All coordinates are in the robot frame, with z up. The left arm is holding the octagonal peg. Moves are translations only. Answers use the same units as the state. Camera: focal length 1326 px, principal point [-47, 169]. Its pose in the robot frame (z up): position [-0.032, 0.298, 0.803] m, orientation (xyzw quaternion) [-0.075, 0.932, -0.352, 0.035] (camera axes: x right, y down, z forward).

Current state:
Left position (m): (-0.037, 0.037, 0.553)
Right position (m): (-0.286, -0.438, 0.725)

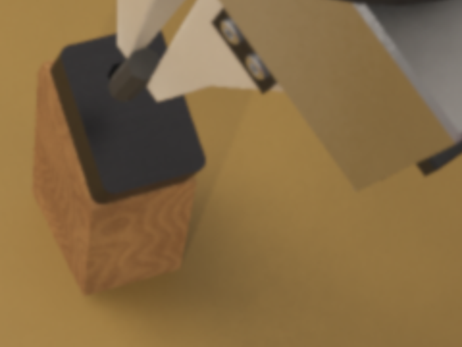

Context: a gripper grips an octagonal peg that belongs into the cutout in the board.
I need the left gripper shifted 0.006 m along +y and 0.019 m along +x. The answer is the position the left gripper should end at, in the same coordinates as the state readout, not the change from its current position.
(-0.018, 0.043, 0.553)
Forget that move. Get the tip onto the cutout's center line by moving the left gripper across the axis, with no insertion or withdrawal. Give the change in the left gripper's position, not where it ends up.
(-0.004, -0.009, 0.003)
